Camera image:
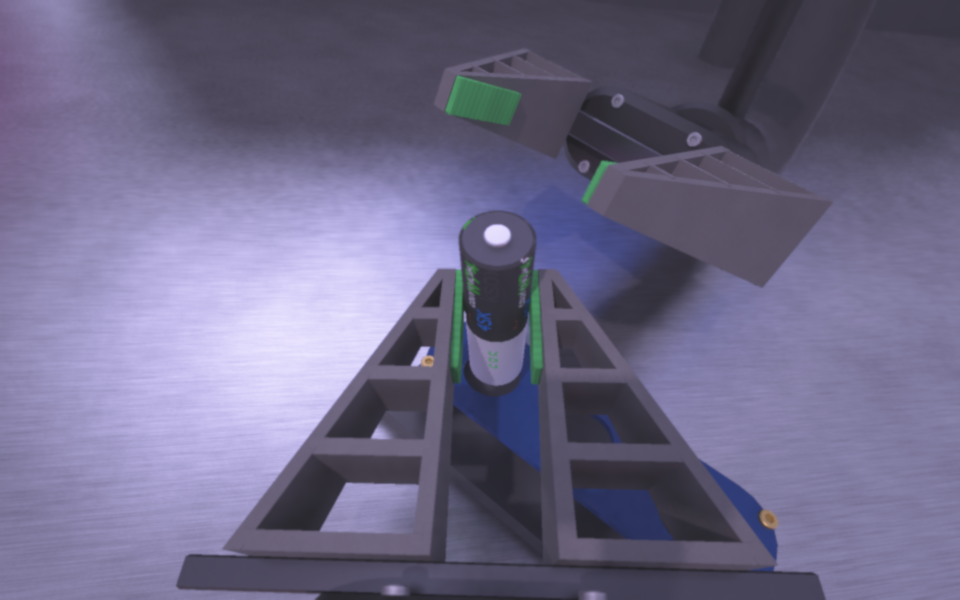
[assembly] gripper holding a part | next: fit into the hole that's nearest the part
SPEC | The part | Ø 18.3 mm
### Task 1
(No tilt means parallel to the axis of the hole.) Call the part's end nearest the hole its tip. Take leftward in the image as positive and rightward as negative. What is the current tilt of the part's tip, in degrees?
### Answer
-5.7°

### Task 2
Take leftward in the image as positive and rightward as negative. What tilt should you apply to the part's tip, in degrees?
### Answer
5.7°

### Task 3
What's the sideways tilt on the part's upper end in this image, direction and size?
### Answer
Left, 5.7°

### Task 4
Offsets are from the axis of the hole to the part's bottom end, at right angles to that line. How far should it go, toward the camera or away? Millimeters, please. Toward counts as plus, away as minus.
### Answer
-2.1 mm

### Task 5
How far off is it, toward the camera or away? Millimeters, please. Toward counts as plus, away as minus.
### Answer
+2.1 mm

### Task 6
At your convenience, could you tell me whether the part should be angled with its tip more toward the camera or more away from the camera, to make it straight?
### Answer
Toward

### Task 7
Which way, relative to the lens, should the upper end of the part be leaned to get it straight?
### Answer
Away from the lens
